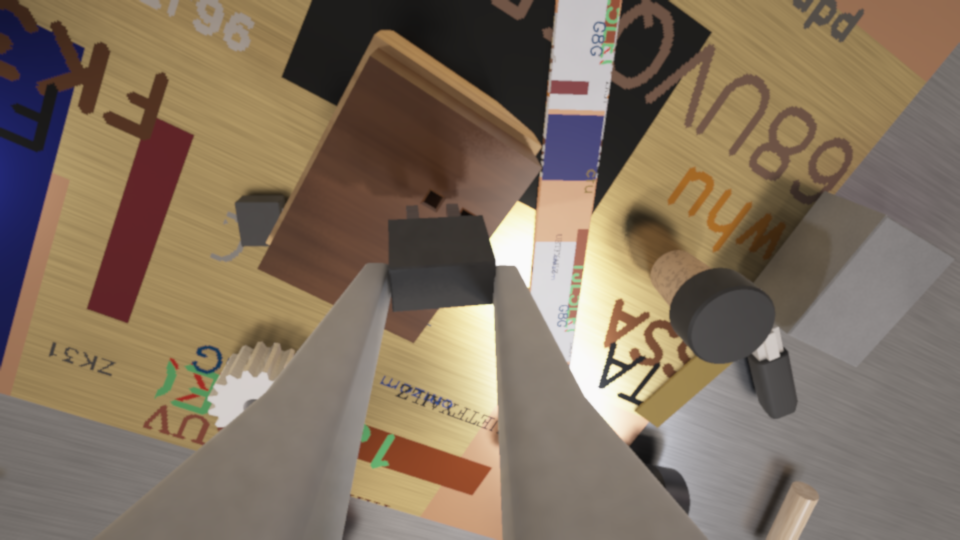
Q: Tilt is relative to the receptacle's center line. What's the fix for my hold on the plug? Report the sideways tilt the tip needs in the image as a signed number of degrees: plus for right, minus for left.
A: 5.0°
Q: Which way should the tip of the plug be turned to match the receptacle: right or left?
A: Right
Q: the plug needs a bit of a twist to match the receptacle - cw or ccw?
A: cw
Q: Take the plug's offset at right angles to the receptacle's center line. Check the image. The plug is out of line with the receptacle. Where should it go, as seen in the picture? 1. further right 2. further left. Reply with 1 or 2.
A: 1
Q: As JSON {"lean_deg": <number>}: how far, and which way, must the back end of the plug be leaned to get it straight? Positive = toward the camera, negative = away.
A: {"lean_deg": 6.7}
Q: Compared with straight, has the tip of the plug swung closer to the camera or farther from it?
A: closer
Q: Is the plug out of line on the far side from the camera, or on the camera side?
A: On the camera side, 1.8 mm.
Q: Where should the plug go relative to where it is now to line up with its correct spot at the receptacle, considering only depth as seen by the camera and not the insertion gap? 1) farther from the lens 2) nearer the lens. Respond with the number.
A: 1
